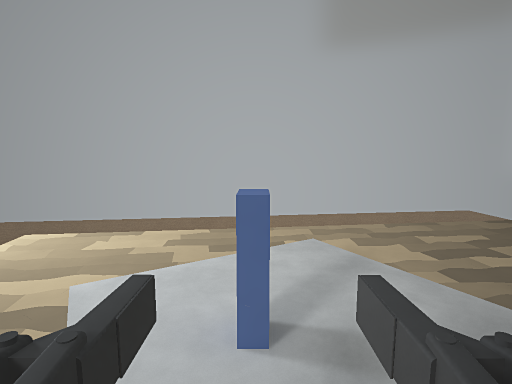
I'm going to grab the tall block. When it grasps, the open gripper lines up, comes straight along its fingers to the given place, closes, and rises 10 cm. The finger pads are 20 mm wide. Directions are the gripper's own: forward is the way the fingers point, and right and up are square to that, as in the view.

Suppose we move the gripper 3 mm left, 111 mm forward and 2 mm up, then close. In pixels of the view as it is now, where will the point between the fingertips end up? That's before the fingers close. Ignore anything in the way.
(253, 226)

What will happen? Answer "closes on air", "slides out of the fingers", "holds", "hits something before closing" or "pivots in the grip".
holds
